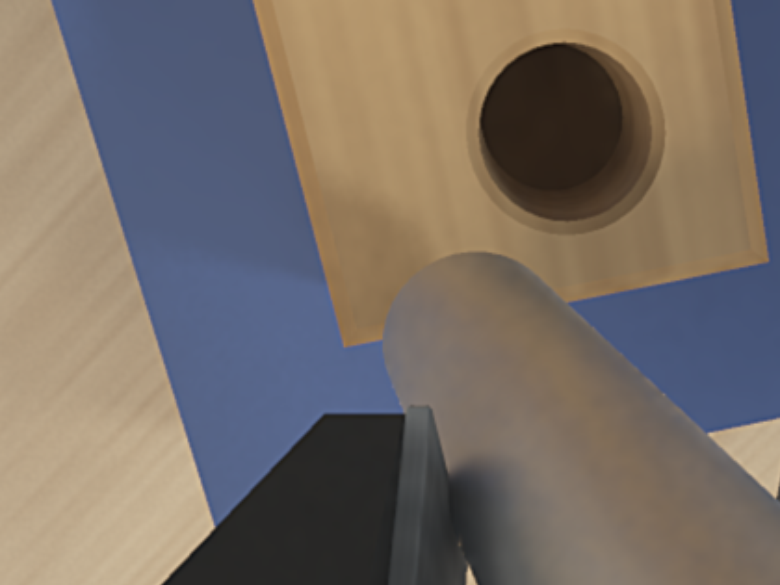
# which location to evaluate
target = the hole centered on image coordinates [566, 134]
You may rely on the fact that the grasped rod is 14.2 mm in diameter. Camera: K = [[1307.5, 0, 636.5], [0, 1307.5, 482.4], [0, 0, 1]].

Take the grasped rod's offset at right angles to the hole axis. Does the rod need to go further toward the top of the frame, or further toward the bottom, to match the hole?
Further toward the top
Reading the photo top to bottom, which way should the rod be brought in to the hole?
Toward the top
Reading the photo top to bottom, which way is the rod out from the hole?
Toward the bottom
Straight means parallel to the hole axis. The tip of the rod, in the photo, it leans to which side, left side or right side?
left
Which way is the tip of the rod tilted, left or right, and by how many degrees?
Left, 10 degrees
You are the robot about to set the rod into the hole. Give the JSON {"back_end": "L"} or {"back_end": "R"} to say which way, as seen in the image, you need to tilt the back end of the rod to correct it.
{"back_end": "L"}
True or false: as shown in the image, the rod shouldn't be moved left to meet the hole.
True
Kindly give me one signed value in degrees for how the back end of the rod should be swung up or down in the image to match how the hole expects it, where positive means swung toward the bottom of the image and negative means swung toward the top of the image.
-2°
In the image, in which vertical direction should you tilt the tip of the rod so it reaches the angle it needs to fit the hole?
Down
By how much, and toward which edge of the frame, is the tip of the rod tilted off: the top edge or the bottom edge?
2° toward the top edge
